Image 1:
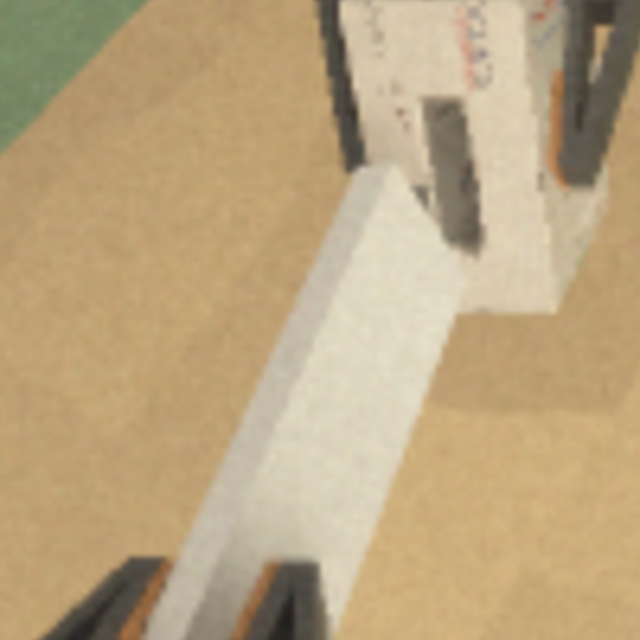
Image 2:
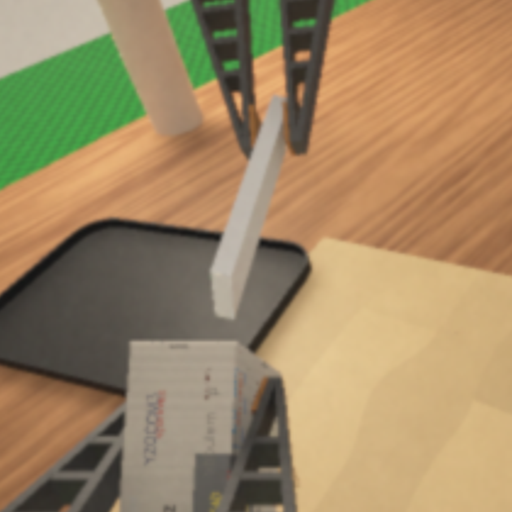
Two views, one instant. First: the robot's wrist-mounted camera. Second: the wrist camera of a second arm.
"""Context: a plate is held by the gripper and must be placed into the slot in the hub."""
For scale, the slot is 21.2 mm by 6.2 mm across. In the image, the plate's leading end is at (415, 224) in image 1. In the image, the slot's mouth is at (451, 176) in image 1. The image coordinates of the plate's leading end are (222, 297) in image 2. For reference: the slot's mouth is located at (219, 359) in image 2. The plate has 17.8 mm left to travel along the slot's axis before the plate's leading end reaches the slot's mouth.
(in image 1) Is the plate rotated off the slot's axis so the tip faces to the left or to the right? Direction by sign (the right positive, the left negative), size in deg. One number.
4

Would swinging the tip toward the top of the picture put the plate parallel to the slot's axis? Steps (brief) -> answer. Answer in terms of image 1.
Tip at (415, 224)
50 mm back along its center line: (286, 535)
If it were straight, that would be at (277, 408)
The difference has a component of 149.5 px toward the bottom of the picture
At about 8.15 px/mm, that's 149.5 / 8.15 = 18.3 mm
Its back end leans asin(18.3 / 50) = 21° that way, so its tip points toward the top of the picture
So: no

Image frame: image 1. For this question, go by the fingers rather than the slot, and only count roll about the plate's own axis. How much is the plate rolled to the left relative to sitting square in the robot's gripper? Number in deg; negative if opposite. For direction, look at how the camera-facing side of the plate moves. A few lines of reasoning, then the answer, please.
Across its tip, its midline runs from (398, 227) to (433, 221)
Square in the fingers, that would run from (396, 221) to (435, 227)
So it's rolled about 19° to the left
So: 19

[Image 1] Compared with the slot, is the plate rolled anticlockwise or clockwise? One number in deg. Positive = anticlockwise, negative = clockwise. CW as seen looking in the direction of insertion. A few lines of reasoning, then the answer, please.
Across its tip, its midline runs from (398, 227) to (433, 221)
Matched to the slot, that would run from (396, 223) to (435, 225)
So it's rolled about 13° anticlockwise
So: 13
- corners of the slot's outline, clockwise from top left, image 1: (418, 100), (462, 99), (483, 248), (442, 248)
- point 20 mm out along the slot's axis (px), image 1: (411, 230)
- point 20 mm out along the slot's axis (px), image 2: (223, 289)
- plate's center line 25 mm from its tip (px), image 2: (244, 232)
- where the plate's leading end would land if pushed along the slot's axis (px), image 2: (219, 359)
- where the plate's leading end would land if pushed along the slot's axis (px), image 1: (451, 176)

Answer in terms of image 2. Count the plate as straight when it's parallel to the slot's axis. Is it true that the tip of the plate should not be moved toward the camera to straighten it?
Yes

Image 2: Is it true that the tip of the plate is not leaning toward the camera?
No

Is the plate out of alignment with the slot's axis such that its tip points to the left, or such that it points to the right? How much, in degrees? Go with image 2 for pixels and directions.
left, 12 degrees

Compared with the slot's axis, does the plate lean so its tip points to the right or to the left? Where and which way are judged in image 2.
left
